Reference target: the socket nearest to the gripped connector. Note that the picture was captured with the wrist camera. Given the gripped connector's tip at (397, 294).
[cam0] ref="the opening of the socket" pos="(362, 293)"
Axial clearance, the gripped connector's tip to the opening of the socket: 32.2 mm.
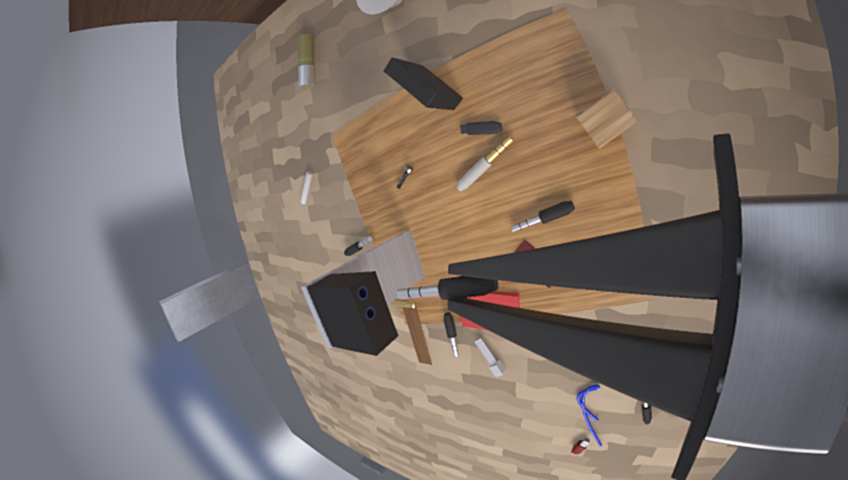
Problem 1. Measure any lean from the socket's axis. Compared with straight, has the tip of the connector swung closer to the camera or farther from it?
closer

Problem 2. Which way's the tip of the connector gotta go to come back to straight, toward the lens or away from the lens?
Away

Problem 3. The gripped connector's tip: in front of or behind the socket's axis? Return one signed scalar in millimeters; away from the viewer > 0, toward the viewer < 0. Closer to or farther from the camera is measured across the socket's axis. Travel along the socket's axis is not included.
-0.9

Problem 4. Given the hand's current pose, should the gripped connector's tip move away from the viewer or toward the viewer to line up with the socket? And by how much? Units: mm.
Away, 0.9 mm

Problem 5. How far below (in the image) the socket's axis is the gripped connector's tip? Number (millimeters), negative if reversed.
0.5

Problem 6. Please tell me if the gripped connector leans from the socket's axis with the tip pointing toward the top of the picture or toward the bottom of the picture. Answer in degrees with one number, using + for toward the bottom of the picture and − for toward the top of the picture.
4

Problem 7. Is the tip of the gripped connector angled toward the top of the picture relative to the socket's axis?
No
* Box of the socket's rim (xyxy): [358, 287, 366, 298]
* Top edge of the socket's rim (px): (362, 287)
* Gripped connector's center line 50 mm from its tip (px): (476, 285)
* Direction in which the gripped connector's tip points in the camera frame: [-0.86, 0.18, 0.48]
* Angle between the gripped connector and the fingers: 27°
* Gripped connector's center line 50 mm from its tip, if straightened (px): (473, 292)
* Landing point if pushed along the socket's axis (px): (361, 294)
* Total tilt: 8°
